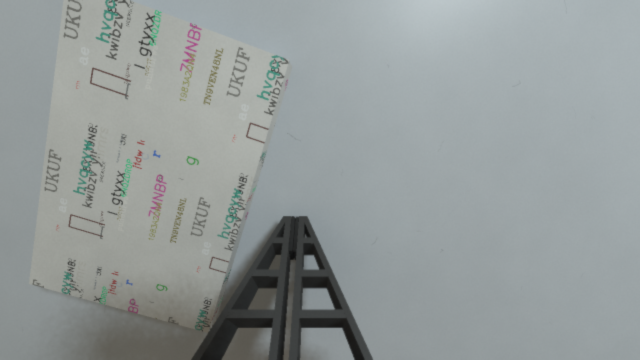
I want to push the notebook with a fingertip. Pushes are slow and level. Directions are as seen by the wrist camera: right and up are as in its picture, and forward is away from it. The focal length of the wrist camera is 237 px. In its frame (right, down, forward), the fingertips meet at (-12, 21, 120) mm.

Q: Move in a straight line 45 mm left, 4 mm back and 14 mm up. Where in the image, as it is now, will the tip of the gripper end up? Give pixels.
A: (203, 193)

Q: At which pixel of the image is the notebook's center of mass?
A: (156, 179)

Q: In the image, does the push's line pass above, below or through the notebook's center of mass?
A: Through it

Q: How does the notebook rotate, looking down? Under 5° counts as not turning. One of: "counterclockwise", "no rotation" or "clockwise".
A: no rotation

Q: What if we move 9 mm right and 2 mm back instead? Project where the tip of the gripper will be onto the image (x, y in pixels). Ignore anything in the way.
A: (313, 222)
